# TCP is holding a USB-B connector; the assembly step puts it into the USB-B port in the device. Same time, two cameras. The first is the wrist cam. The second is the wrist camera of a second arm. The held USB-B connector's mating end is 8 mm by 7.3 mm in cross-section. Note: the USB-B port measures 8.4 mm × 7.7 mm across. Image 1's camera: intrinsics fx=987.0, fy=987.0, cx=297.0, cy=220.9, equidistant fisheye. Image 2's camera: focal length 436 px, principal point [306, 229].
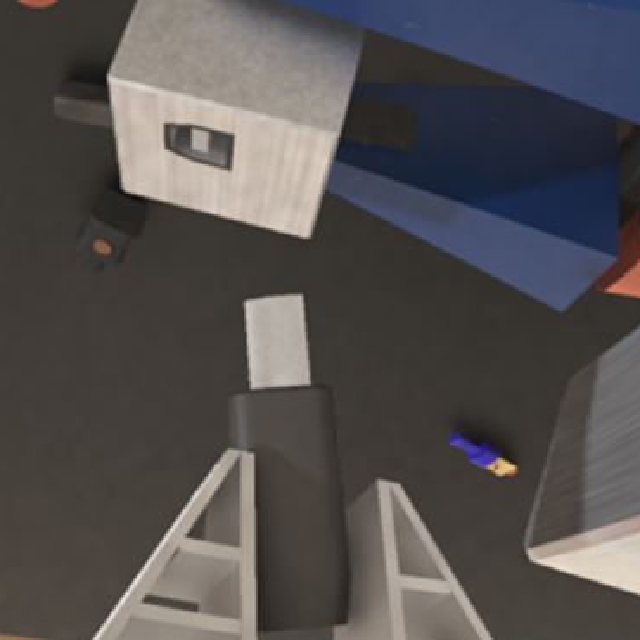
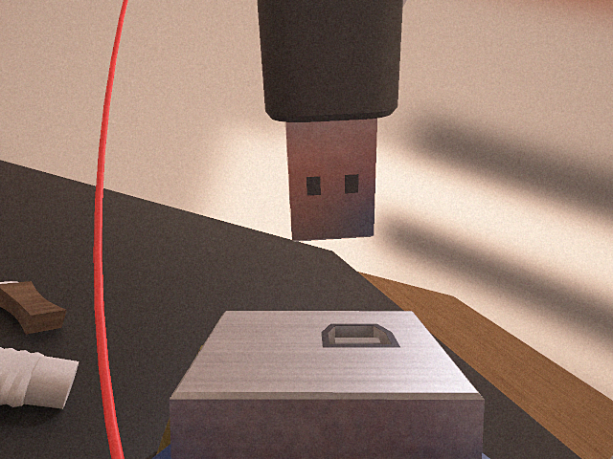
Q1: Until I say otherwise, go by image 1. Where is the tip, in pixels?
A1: [273, 304]
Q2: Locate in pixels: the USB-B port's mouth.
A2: [198, 144]
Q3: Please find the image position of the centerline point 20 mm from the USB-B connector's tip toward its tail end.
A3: [285, 457]
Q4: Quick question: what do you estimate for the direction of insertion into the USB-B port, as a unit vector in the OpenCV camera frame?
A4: [0.23, -0.88, 0.41]
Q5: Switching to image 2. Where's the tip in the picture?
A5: [328, 225]
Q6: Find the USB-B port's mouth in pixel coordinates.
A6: [357, 334]
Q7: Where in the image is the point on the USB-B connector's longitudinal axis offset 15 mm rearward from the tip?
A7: [326, 75]
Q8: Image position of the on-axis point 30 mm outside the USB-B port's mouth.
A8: [360, 121]
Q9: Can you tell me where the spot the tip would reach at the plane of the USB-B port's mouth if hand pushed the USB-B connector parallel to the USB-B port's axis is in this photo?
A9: [327, 382]
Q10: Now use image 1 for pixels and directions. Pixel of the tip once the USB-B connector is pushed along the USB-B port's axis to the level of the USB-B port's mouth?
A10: [303, 188]
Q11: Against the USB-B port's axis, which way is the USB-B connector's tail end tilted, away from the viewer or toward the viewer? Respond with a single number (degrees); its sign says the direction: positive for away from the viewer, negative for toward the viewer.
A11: +1
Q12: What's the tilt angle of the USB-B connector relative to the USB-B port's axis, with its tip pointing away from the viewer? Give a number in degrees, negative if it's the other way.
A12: -1
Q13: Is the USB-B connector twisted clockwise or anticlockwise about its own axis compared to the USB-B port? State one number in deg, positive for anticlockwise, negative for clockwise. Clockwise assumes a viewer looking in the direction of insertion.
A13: +4
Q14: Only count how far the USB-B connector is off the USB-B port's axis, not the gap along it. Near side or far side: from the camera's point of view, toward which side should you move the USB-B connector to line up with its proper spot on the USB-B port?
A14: Near side
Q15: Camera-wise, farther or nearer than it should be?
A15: Farther
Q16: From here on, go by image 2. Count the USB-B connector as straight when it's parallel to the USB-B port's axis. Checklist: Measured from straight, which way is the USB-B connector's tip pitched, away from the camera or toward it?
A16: The tip is pitched 18° away from the camera.
